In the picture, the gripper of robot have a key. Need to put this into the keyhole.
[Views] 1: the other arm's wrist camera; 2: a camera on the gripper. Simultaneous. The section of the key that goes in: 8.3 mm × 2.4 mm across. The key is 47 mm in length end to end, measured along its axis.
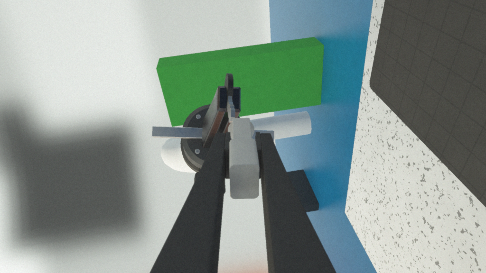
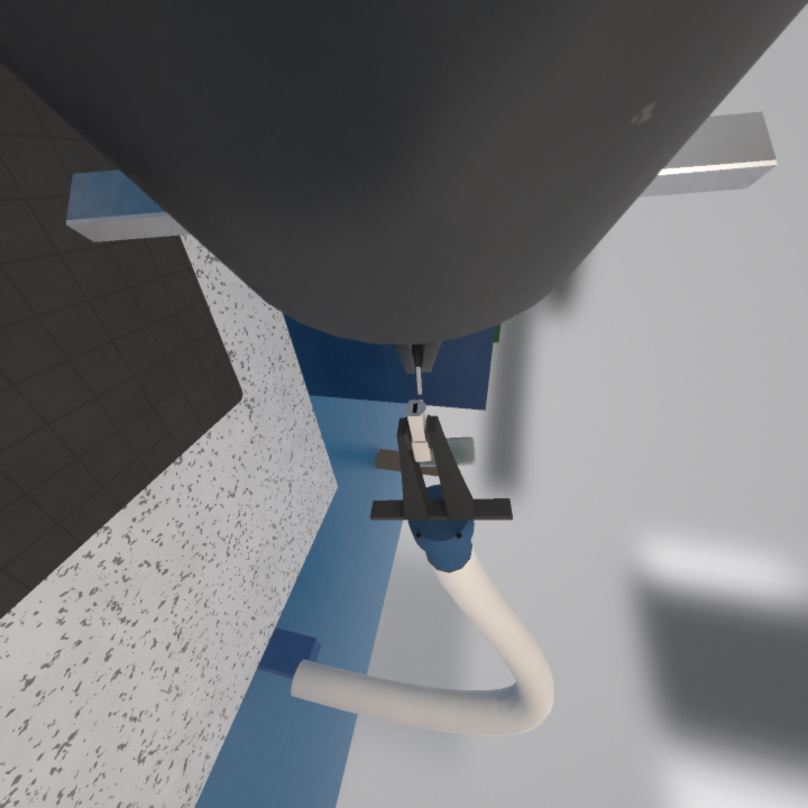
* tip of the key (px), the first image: x=232, y=119
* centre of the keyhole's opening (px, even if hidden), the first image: x=241, y=130
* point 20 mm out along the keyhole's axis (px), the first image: x=240, y=114
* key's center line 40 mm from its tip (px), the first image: x=227, y=89
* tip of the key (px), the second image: x=419, y=393
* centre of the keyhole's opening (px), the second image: x=415, y=407
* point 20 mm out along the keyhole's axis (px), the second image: x=410, y=383
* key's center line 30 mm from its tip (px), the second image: x=417, y=351
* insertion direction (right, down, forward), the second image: [0.16, 0.75, 0.64]
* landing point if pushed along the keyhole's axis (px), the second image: x=422, y=406
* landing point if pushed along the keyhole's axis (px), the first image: x=232, y=128

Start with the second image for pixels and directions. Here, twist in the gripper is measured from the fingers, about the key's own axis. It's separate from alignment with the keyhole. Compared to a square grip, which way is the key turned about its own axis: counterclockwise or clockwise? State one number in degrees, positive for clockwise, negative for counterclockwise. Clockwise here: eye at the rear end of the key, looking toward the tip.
-2

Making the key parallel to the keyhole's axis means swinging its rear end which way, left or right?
left

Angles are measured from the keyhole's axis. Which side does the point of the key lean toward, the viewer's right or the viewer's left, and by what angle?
The viewer's left, 5°

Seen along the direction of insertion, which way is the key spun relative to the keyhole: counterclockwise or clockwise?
It's spun counterclockwise.

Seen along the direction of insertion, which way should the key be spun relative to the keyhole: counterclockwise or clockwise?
It should be spun clockwise.

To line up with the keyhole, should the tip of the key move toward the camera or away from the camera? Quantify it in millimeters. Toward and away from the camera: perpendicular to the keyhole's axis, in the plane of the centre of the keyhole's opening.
toward, 0.5 mm

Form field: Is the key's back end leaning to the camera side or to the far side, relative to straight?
The back end leans 2° to the far side.

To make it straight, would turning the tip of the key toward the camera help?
No
